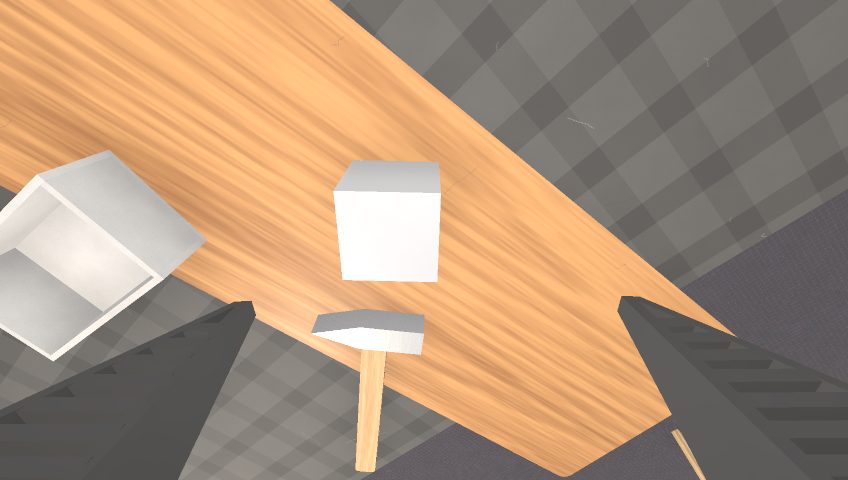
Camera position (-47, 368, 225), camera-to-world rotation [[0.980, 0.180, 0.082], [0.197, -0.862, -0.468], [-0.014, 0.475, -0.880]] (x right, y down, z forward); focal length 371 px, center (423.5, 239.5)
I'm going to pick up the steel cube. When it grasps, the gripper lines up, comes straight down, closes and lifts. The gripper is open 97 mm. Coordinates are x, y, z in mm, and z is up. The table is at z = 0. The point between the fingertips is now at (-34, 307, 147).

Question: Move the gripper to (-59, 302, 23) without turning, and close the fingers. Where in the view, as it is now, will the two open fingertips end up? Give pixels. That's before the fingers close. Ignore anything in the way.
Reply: (299, 169) and (472, 165)

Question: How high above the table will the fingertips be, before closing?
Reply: 23 mm

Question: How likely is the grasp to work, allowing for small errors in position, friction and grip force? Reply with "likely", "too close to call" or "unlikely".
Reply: too close to call

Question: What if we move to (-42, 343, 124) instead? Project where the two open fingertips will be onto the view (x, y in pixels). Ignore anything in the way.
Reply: (255, 150) and (610, 142)

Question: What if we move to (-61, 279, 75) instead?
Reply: (259, 247) and (467, 244)

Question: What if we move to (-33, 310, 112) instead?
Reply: (295, 239) and (578, 234)

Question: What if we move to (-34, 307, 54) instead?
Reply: (333, 187) and (532, 183)

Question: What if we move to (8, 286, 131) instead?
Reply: (396, 347) and (686, 344)

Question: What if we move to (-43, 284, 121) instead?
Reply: (258, 309) and (533, 305)

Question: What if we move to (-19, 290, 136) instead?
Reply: (314, 336) and (620, 333)

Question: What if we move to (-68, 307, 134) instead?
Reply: (151, 261) and (486, 256)
